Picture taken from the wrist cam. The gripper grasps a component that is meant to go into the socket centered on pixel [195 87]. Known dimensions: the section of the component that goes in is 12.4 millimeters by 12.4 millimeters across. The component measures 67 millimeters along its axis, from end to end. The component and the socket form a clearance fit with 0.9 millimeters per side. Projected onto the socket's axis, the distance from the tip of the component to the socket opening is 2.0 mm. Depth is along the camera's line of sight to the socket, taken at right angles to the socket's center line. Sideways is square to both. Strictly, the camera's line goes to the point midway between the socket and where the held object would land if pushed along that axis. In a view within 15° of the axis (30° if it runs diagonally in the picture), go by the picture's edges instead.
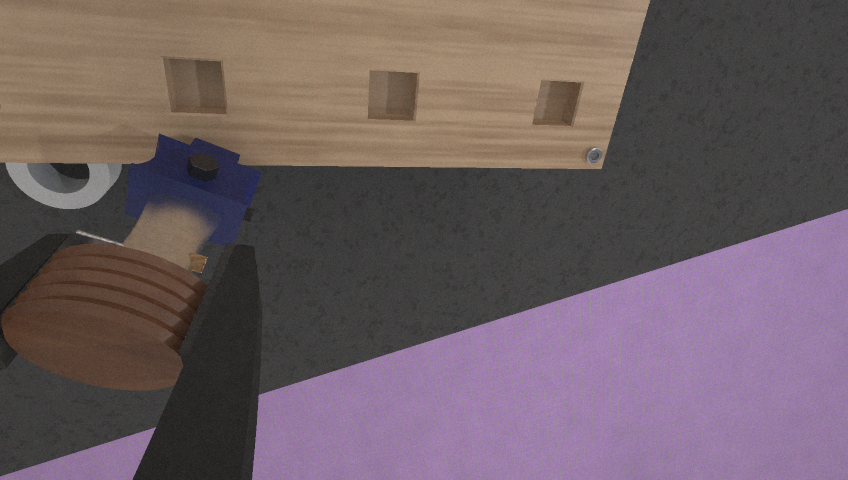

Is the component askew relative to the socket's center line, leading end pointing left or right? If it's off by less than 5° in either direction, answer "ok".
ok

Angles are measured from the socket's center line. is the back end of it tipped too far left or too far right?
left

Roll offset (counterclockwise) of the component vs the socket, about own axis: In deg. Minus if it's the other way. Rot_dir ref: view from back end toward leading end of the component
-21

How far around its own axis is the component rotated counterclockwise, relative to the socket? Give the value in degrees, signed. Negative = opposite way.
-21
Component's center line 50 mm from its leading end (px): [140, 285]
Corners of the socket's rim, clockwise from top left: [162, 58], [220, 61], [225, 114], [170, 112]

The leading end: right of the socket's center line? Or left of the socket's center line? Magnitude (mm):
Right, 13.7 mm
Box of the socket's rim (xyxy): [162, 58, 225, 114]

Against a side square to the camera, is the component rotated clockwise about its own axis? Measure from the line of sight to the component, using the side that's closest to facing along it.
No

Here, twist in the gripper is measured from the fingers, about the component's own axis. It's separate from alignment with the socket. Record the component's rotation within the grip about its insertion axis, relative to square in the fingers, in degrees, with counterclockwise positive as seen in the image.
-21°

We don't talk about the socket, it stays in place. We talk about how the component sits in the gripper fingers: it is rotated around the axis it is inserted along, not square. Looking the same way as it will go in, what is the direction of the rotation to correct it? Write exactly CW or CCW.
CCW
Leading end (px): [214, 162]

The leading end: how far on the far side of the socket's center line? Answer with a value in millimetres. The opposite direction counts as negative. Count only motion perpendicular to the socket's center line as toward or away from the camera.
15.6

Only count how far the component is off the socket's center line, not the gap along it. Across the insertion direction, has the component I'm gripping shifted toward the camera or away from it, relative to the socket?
It has shifted away from the camera.
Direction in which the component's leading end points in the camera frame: [-0.04, -0.63, 0.78]

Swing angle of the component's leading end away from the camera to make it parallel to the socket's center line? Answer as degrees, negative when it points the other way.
14
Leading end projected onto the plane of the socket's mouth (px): [215, 160]
